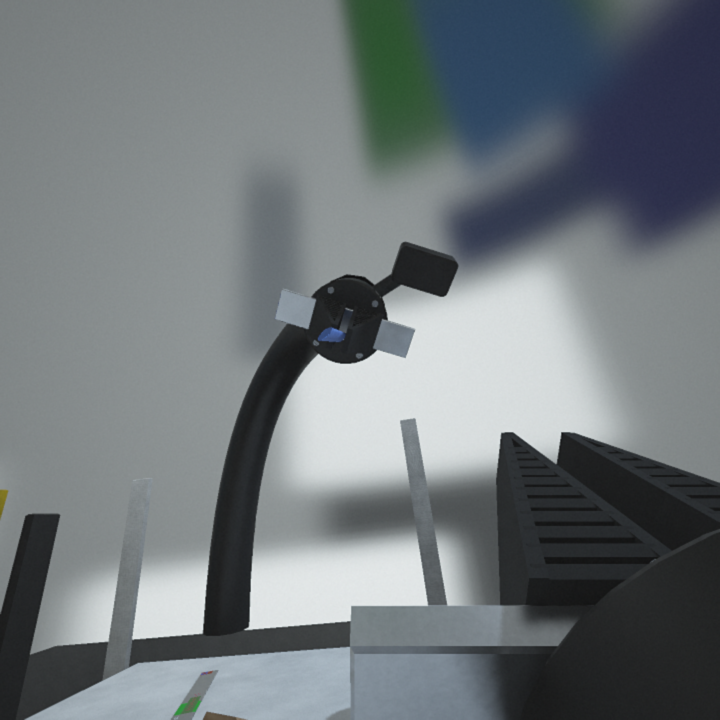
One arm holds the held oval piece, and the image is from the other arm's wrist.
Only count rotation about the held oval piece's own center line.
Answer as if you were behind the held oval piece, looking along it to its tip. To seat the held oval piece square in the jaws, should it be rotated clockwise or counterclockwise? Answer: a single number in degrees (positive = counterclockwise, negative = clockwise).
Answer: -32.0

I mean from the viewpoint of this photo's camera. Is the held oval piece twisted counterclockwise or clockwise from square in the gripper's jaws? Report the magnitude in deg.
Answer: Clockwise, 32.0 deg
